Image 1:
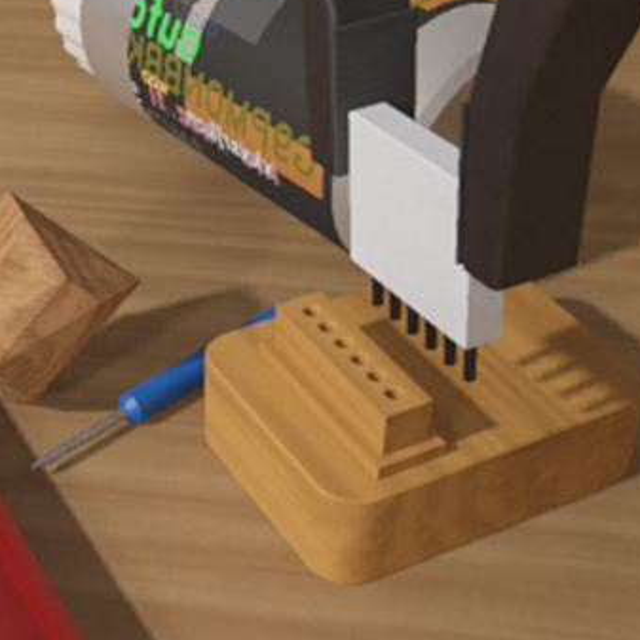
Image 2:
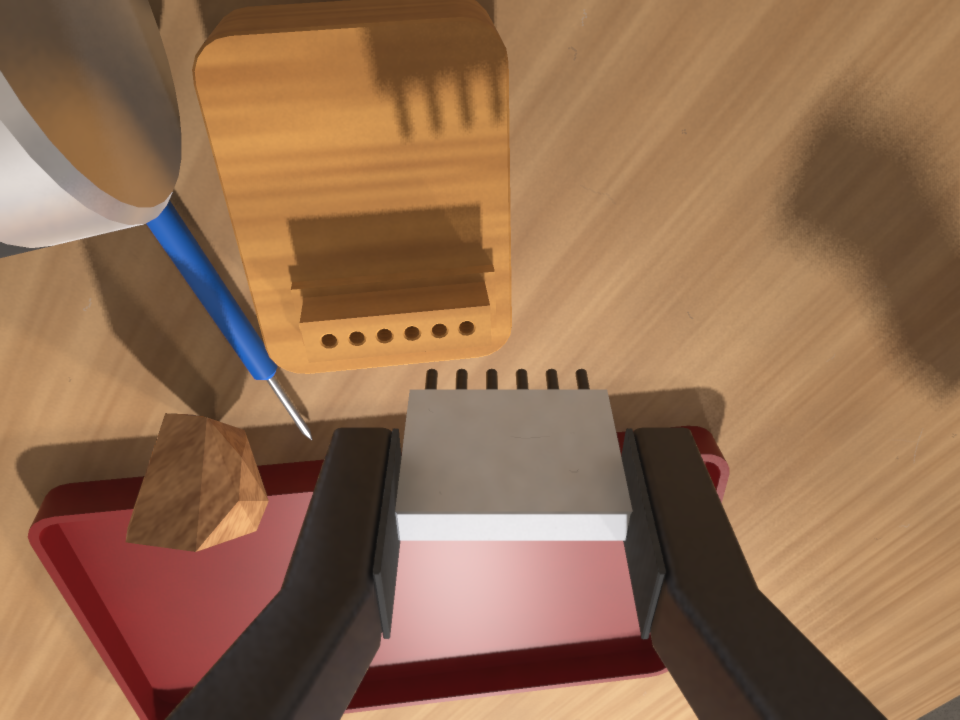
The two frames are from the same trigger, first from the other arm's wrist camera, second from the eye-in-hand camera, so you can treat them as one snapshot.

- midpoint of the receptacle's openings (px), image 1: (351, 350)
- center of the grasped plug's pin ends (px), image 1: (421, 339)
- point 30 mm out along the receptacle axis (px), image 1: (364, 196)
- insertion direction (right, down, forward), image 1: [0.00, 0.78, 0.62]
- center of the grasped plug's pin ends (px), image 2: (506, 373)
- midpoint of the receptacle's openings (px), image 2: (398, 334)
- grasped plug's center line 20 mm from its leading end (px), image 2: (510, 459)
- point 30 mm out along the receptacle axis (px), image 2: (402, 448)
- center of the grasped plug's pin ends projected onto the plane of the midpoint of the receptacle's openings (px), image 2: (495, 325)
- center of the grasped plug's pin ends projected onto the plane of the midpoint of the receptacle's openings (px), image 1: (412, 412)
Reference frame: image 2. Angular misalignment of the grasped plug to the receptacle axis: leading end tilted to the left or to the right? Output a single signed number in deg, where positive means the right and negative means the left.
6
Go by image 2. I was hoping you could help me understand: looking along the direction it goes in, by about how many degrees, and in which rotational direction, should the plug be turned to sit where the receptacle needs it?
2° counterclockwise
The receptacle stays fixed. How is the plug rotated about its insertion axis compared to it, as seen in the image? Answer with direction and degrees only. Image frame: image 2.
clockwise 2 degrees
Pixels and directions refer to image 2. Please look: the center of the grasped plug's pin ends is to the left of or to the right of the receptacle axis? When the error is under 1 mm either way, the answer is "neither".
right
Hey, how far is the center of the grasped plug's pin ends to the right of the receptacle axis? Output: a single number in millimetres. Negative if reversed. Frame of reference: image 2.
18
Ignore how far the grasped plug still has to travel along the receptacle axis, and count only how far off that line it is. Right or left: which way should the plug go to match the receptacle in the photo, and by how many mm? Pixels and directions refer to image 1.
Left, 11 mm
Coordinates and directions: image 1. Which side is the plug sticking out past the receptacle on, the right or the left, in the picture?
right
